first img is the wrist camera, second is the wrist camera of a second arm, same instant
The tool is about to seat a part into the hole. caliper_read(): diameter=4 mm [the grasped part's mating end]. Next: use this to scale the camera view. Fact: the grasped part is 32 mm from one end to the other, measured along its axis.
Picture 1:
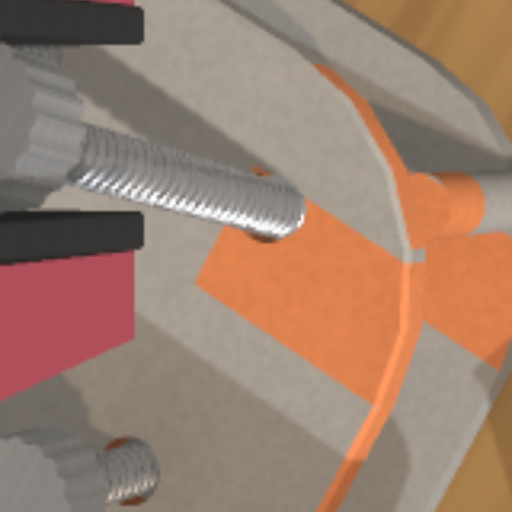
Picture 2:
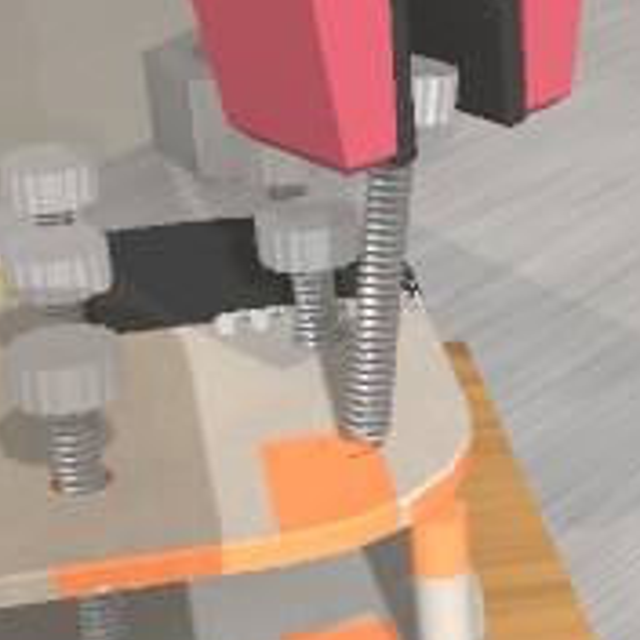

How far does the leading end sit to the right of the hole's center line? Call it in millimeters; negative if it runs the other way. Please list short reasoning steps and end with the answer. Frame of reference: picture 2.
Leading end at [367, 433], hole at [352, 442]
Gap along the axis ≈ 1.8 mm
Pushed straight in, it lands at [368, 452]
Its miss has a component of 15.6 px right
Scale that way ≈ 11.72 px/mm
Offset = 15.6 / 11.72 = 1.3 mm
So: 1.3

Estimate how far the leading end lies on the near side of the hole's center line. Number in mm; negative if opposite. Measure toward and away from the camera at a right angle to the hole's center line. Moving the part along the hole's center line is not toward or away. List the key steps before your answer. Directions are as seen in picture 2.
Picture 2: leading end at [367, 433], hole at [352, 442]
Picture 1: leading end at [283, 211], hole at [266, 207]
Let g be the gap along the axis, d the offset away from picture 2's camera, and s the offset to the right in picture 2
s ≈ 1.3 mm
In picture 2 it looks 0.6 mm out along the axis: 0.89 g + 0.45 d = 0.6
In picture 1 it looks 0.4 mm across the axis (down is positive): -0.65 d - 0.76 s = 0.4
Solving: g = 1.8 mm, d = -2.1 mm
So: 2.1

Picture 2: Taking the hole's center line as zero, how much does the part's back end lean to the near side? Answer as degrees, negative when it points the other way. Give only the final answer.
-6
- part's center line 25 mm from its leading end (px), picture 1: [47, 145]
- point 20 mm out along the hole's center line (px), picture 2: [331, 227]
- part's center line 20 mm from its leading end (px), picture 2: [387, 207]
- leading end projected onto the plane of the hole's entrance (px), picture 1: [297, 210]

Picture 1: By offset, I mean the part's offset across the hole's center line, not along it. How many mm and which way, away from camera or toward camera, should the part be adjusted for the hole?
2.5 mm away from the camera.

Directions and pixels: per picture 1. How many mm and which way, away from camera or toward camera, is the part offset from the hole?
2.5 mm toward the camera.
